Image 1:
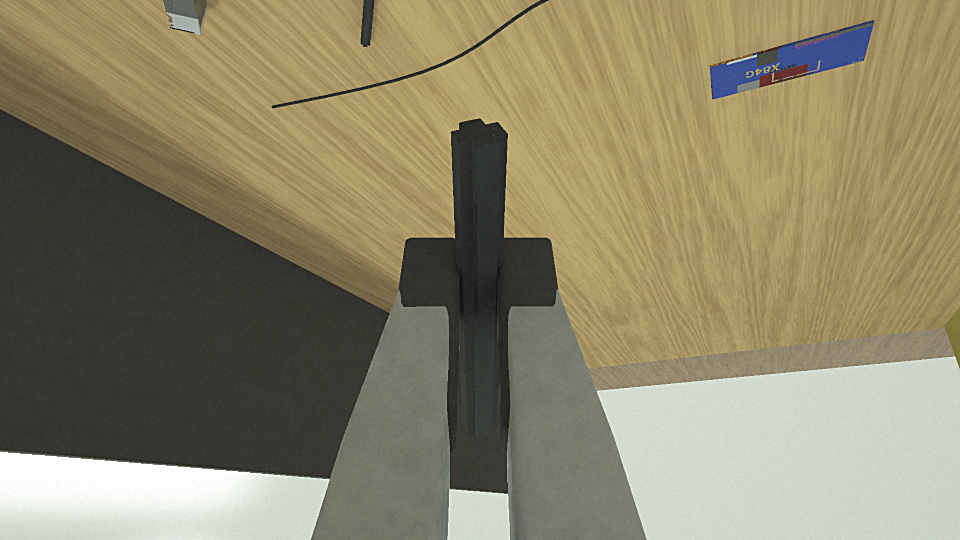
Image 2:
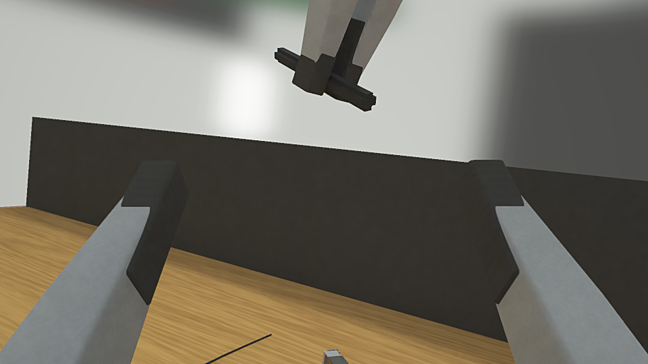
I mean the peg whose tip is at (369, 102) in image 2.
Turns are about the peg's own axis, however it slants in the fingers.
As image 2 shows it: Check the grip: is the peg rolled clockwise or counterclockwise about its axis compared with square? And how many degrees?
counterclockwise, 22°

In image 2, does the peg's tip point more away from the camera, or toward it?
toward

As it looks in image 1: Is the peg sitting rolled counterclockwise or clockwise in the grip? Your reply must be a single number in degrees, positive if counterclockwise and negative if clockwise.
+22

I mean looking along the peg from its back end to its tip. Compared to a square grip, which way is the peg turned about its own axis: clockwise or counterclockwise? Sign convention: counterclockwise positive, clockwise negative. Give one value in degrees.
-22

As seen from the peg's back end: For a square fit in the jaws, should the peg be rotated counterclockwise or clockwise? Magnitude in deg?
counterclockwise, 22°
